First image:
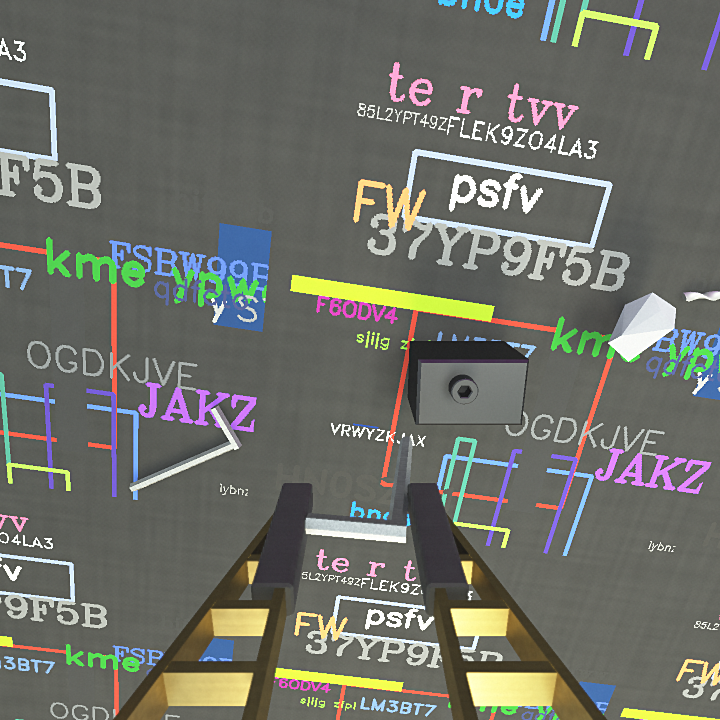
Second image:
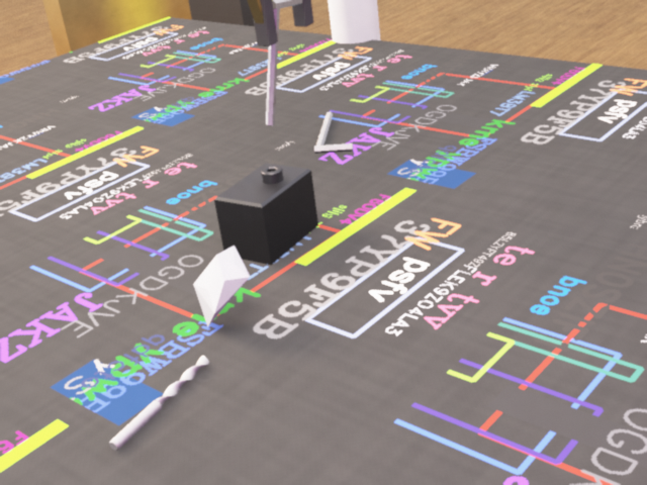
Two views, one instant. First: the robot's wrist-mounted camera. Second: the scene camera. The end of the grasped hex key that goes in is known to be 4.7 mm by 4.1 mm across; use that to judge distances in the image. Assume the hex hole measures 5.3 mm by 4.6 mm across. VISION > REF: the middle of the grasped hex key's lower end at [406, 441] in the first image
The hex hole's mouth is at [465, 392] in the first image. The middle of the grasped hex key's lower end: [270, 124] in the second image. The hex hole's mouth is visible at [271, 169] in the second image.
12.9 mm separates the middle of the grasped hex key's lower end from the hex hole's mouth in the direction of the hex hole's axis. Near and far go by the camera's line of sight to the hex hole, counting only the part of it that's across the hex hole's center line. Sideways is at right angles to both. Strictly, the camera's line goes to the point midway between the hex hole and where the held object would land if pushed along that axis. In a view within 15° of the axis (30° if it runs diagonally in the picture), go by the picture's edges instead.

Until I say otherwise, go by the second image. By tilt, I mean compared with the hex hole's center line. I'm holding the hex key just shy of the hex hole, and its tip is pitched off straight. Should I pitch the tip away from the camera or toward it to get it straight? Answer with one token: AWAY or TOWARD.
AWAY
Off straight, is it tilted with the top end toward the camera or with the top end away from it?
Top away
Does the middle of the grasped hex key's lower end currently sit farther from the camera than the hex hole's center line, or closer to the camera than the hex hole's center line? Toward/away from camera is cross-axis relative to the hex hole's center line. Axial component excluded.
Farther
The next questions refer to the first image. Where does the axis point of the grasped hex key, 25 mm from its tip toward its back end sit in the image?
[403, 468]
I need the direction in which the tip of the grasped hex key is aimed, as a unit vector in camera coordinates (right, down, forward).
[0.15, -0.16, 0.98]
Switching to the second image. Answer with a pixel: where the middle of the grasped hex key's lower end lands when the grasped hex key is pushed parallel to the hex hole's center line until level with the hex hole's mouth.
[273, 148]
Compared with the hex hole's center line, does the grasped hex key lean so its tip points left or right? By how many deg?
11 degrees left
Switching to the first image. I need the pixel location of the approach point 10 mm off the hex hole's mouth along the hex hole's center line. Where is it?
[471, 401]
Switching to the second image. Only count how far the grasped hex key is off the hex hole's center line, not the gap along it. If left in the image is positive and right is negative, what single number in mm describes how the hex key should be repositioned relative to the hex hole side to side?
+2.8 mm
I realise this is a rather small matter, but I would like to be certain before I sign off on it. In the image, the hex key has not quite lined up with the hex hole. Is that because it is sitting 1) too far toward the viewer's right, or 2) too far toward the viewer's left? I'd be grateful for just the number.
1
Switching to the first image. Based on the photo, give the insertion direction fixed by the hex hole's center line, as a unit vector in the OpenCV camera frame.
[0.00, -0.28, 0.96]
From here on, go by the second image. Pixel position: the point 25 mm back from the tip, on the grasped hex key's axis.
[272, 76]
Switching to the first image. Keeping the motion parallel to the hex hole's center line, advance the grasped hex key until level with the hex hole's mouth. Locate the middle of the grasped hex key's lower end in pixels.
[403, 426]
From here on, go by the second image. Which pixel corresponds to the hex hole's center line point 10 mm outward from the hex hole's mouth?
[268, 150]
